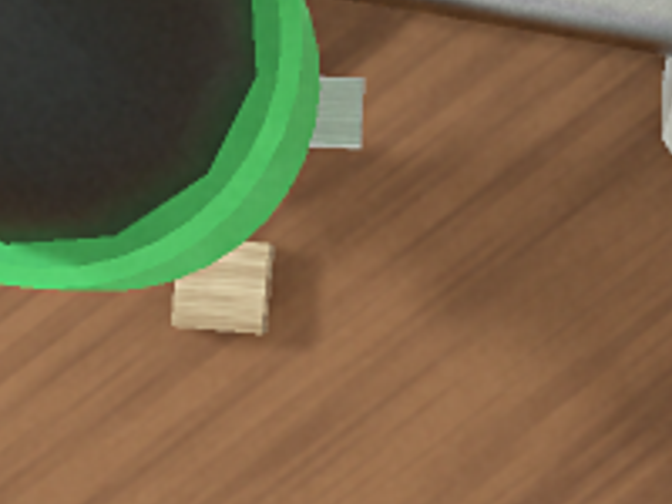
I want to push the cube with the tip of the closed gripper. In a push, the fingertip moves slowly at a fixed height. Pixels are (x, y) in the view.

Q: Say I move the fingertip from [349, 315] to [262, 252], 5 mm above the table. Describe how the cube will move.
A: It slides, and turns counterclockwise by about 20° (seen from above).
